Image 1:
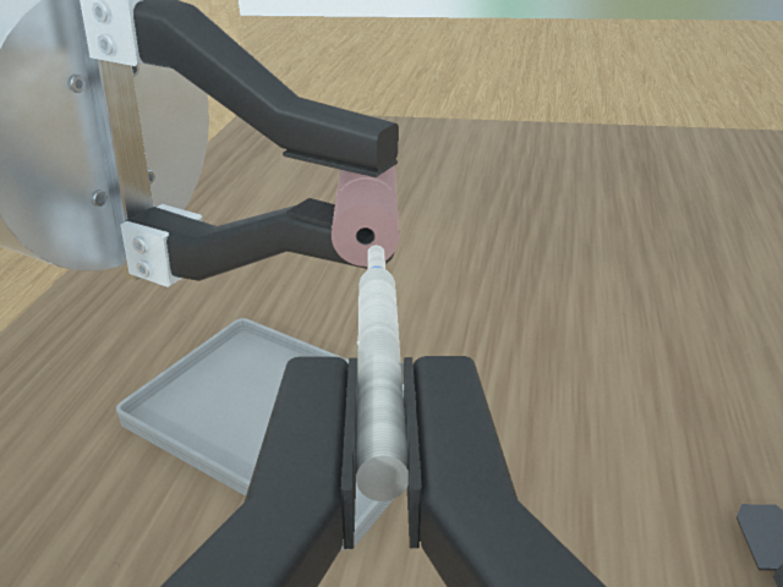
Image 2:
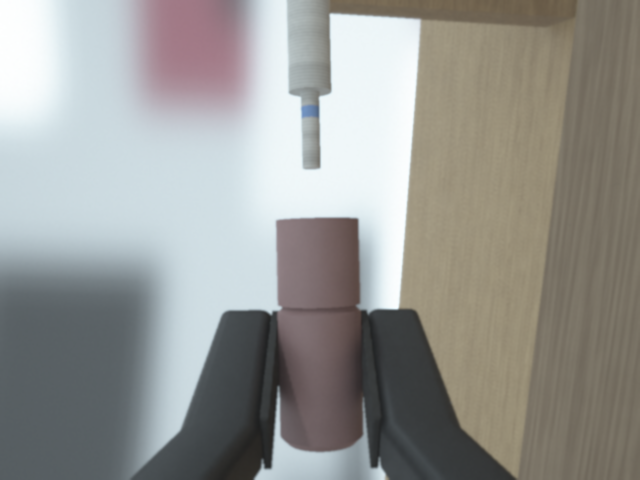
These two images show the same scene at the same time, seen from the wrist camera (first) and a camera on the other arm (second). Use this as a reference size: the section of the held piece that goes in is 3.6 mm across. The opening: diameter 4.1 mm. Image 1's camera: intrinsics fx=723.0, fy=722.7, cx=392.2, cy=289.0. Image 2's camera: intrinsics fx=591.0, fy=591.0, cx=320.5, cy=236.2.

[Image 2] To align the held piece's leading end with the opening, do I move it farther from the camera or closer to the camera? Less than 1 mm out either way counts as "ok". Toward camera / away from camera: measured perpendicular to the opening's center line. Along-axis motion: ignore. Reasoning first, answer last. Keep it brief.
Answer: Image 2: tip at (311, 168), opening at (317, 219)
Image 1: tip at (376, 252), opening at (365, 236)
Let g be the gap along the axis, d the offset away from image 2's camera, and s the offset to the right in image 2
s ≈ -0.8 mm
In image 2 it looks 9.4 mm out along the axis: 1.0 g - 0.05 d = 9.4
In image 1 it looks 2.3 mm across the axis (right is positive): 1.0 d + 0.03 s = 2.3
Solving: g = 9.5 mm, d = 2.3 mm
Final answer: Closer
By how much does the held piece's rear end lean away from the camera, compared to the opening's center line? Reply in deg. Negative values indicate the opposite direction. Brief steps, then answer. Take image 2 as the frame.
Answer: Tip at (311, 168)
20 mm back along its center line: (309, 61)
If it were straight, that would be at (309, 61)
The difference has a component of 0.5 px farther from the camera
At about 1.71 px/mm, that's 0.5 / 1.71 = 0.3 mm
Its rear end leans asin(0.3 / 20) = 1° that way, so its tip points closer to the camera
Final answer: +1
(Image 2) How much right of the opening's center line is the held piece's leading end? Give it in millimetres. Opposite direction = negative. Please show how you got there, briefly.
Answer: Tip at (311, 168), opening at (317, 219)
Gap along the axis ≈ 9.5 mm
Pushed straight in, it lands at (312, 220)
Its miss has a component of 4.5 px left
Scale that way ≈ 5.48 px/mm
Offset = 4.5 / 5.48 = 0.8 mm
Final answer: -0.8
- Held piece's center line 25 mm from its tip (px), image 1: (377, 315)
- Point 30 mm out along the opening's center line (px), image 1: (362, 306)
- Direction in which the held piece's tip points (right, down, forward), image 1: [-0.03, -0.50, 0.87]
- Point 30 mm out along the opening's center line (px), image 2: (313, 54)
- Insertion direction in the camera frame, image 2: [0.02, 1.00, -0.02]
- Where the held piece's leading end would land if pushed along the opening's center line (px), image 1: (376, 233)
